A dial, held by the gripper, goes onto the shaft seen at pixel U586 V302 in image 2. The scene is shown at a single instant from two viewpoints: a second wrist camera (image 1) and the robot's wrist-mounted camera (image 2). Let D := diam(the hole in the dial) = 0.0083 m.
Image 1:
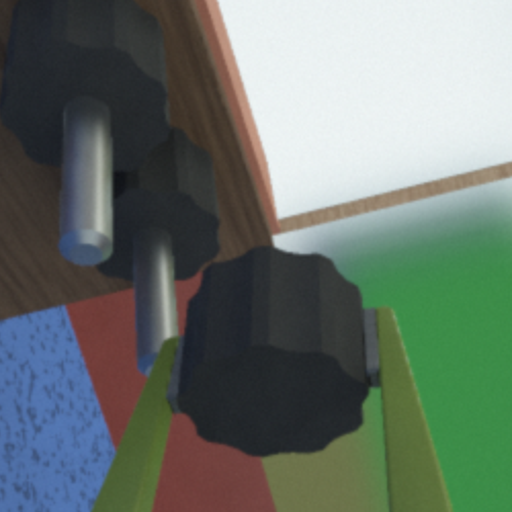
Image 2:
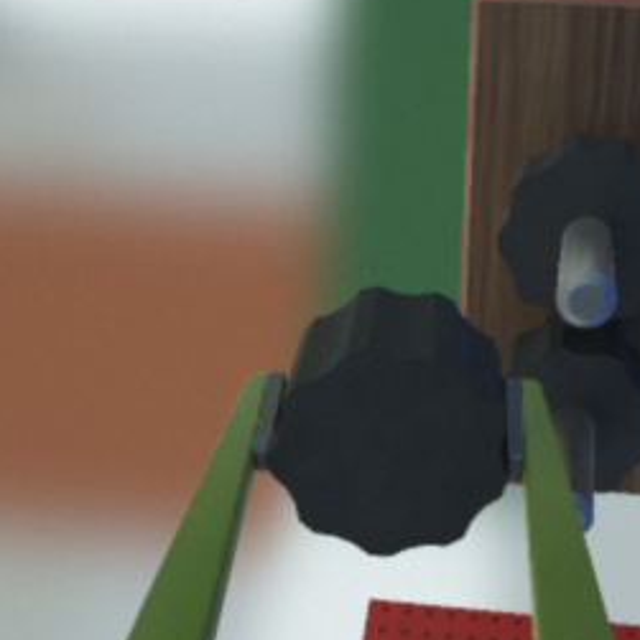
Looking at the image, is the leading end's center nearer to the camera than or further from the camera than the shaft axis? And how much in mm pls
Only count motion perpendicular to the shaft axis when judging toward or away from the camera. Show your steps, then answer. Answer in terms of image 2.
Image 2: leading end at (397, 383), shaft at (586, 302)
Image 1: leading end at (275, 307), shaft at (159, 371)
Let g be the gap along the axis, d the offset away from image 2's camera, and s the offset to the right in image 2
s ≈ -22.1 mm
In image 2 it looks 11.1 mm out along the axis: 0.3 g + 0.92 d + 0.26 s = 11.1
In image 1 it looks -9.7 mm out along the axis: 0.82 g - 0.58 d + 0.06 s = -9.7
Solving: g = 2.2 mm, d = 17.6 mm
Final answer: 17.6 mm further
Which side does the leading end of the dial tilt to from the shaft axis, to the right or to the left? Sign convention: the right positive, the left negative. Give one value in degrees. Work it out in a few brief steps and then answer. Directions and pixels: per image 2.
Leading end at (397, 383)
20 mm back along its center line: (389, 457)
If it were straight, that would be at (369, 443)
The difference has a component of 22.3 px to the right
At about 8.21 px/mm, that's 22.3 / 8.21 = 2.7 mm
Its rear end leans asin(2.7 / 20) = 8° that way, so its leading end points to the left
Final answer: -8
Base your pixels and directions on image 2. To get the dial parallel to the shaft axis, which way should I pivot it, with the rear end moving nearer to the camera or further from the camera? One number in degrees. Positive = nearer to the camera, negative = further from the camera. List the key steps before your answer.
If it were straight, the dial would be seen about 24° from end-on
It's seen about 27° from end-on
Its rear end leans 27 - 24 = 3° further from the camera, so its leading end points nearer to the camera
Final answer: 3
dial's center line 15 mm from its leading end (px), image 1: (274, 377)
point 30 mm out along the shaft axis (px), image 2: (586, 385)
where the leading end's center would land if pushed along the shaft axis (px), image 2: (400, 377)
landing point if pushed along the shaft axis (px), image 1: (274, 297)
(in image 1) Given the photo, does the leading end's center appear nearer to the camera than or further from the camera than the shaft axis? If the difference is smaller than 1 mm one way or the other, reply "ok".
nearer
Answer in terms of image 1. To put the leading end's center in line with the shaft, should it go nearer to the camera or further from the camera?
further
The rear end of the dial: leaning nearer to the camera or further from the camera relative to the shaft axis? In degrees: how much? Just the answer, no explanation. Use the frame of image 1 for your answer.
3° nearer
